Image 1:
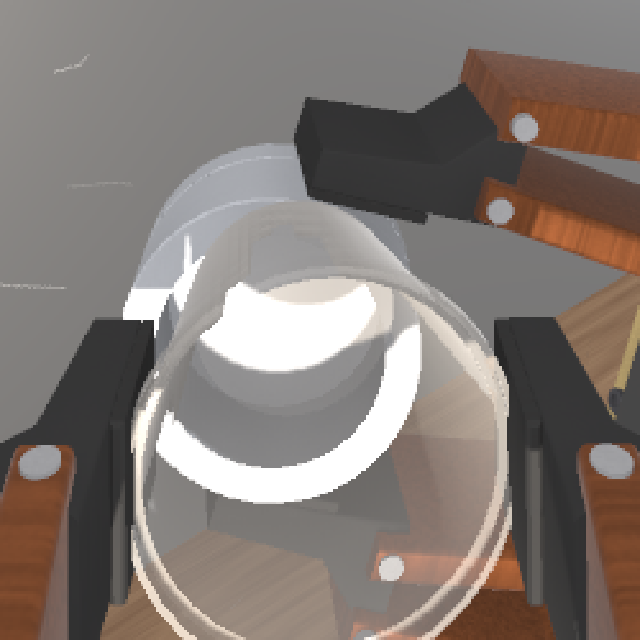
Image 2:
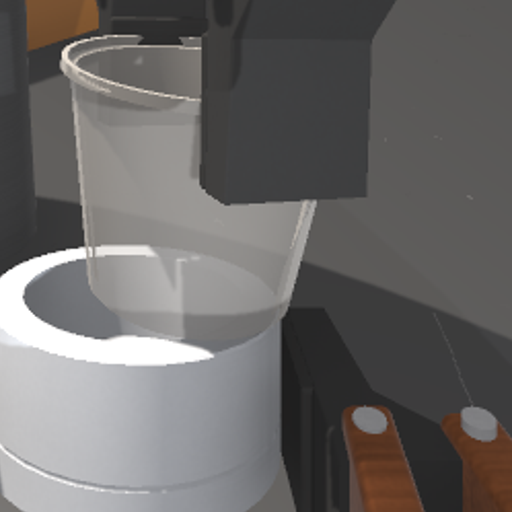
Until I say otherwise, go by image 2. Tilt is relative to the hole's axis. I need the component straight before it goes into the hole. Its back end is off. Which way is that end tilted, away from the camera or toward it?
Toward the camera.
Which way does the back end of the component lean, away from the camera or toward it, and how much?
Toward the camera, 6.7 degrees.
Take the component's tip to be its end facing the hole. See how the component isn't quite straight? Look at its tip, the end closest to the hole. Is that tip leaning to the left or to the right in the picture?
Left
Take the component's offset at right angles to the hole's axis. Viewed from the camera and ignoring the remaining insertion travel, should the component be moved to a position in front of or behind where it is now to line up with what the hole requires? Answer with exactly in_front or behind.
behind
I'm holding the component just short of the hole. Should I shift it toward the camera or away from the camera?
I should shift it away from the camera.
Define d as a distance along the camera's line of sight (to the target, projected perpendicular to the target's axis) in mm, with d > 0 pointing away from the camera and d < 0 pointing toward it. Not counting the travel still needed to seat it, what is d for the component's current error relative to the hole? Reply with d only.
-1.0
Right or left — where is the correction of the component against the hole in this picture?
Left
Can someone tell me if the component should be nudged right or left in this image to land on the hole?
It should be nudged left.
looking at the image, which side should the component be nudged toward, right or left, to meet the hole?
left
